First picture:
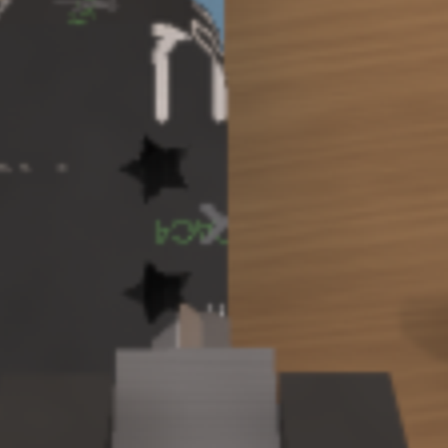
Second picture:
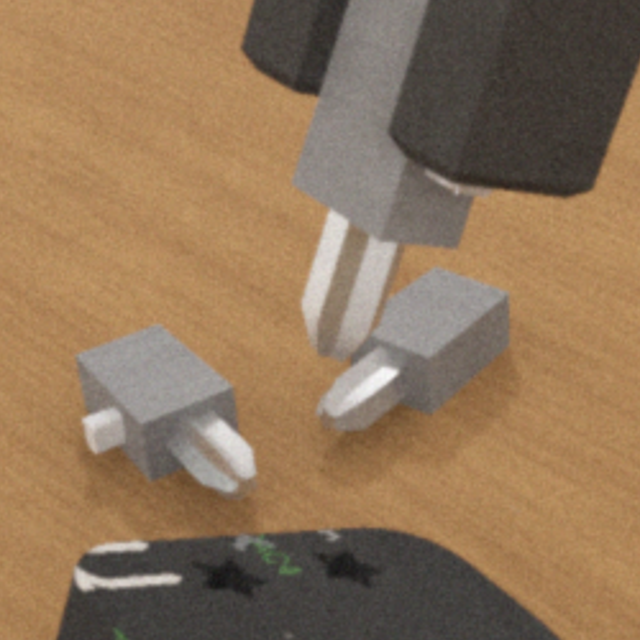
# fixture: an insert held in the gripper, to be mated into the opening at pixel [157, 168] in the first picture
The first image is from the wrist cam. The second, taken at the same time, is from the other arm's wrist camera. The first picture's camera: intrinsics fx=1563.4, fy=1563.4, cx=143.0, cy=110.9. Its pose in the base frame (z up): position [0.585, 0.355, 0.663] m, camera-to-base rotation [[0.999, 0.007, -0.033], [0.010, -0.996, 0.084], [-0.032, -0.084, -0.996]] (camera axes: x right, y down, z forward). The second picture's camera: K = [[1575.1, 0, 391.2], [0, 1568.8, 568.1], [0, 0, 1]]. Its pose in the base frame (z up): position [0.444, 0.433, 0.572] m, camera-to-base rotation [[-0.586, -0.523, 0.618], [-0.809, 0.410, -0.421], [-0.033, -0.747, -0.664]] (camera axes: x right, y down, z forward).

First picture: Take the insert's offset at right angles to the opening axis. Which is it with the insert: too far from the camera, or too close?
Too far from the camera, 9.2 mm.

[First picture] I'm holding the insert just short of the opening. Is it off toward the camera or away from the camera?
It's off away from the camera.

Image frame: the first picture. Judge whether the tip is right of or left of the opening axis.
Right
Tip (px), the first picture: (194, 322)
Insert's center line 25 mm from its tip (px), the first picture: (195, 427)
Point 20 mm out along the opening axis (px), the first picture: (154, 226)
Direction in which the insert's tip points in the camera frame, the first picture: [0.02, -0.34, 0.94]
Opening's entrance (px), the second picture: (230, 577)
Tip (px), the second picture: (329, 353)
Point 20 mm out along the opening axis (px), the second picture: (273, 438)
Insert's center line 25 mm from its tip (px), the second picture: (390, 162)
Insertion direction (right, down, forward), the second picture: [-0.31, 0.85, 0.42]
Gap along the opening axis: 29.3 mm
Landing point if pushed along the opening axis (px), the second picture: (266, 552)
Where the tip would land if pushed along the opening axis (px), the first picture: (193, 227)
